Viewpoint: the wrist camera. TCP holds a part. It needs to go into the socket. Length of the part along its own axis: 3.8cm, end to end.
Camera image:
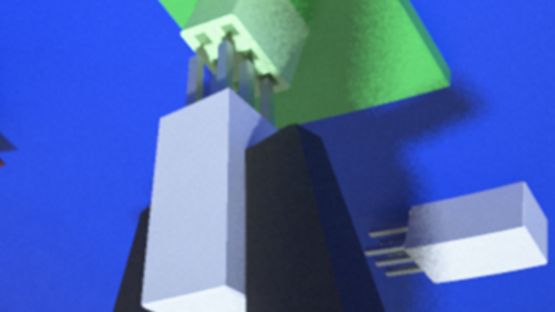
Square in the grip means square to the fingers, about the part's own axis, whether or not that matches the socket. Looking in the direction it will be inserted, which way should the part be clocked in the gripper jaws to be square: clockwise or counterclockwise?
Counterclockwise
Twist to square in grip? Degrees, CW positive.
-11.5°
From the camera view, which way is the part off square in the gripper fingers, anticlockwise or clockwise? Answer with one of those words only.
clockwise
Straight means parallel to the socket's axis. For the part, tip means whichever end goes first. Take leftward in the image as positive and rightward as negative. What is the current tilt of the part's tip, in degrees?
17.3°
